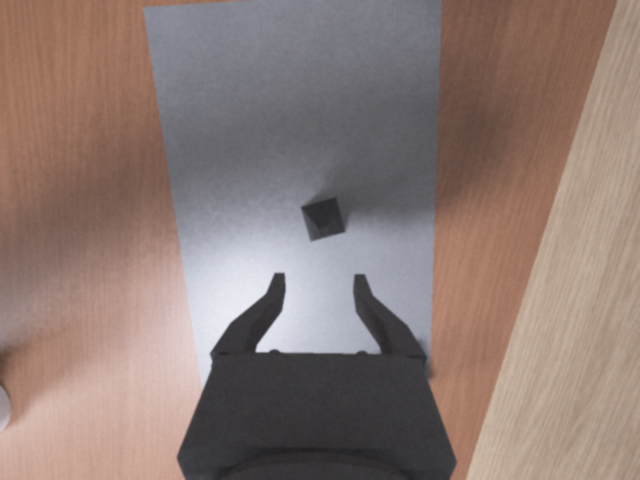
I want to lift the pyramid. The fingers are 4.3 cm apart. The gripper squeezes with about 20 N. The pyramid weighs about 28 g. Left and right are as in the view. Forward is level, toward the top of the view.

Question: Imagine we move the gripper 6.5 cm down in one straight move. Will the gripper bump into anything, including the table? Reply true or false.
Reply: false
